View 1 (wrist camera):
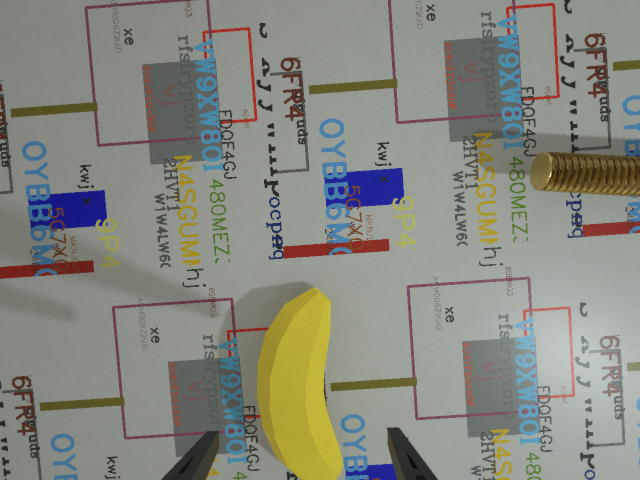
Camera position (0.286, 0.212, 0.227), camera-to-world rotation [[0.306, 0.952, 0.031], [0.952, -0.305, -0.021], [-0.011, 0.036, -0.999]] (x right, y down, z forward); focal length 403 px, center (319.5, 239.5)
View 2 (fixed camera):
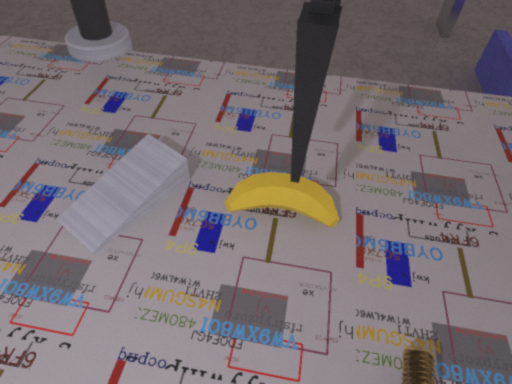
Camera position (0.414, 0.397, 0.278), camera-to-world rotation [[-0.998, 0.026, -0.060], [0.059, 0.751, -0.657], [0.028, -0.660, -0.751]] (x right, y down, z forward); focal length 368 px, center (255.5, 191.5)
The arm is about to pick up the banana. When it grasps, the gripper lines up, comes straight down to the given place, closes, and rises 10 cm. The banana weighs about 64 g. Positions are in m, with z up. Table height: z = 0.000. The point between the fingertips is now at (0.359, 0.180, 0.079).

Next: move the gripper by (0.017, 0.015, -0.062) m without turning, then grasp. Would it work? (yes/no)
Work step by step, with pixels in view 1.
Open fingertips: (286, 399) and (405, 396)
Their height above the table: 0.017 m
Way in: a finger hits the banana at (275, 408).
Answer: no

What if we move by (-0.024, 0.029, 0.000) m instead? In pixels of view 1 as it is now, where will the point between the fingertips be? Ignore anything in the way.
(358, 355)

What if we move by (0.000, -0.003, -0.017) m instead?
(298, 417)
